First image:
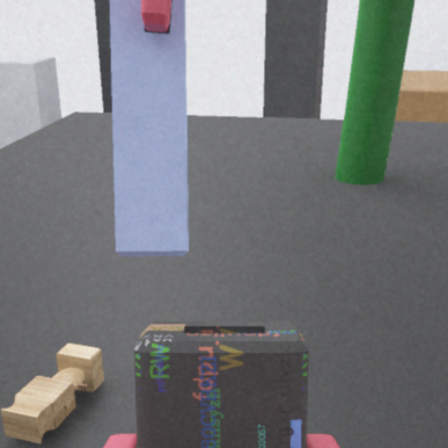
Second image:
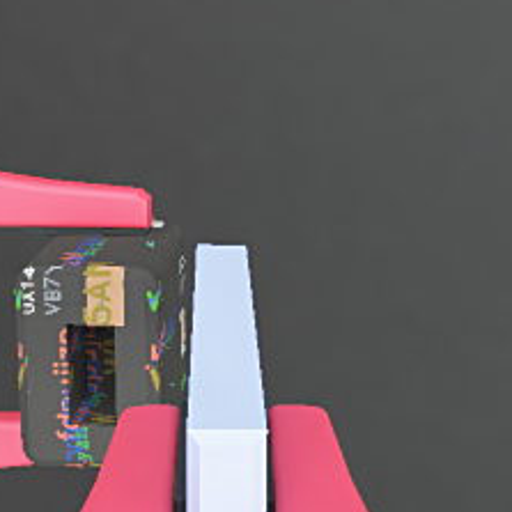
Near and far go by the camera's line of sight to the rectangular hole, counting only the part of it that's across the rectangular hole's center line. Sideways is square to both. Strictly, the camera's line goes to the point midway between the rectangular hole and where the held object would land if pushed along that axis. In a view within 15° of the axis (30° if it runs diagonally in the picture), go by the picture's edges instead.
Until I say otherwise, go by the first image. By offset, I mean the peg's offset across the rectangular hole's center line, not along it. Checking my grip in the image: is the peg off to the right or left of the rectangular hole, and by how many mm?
Left, 14.6 mm
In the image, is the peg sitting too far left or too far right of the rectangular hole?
Left
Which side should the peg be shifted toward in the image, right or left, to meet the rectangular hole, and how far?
Right, 14.6 mm
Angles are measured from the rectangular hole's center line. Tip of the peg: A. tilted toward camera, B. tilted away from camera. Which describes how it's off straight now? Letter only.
A
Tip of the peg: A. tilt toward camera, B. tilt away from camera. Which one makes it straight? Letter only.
B
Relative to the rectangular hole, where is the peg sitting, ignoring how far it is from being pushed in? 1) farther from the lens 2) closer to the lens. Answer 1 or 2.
1
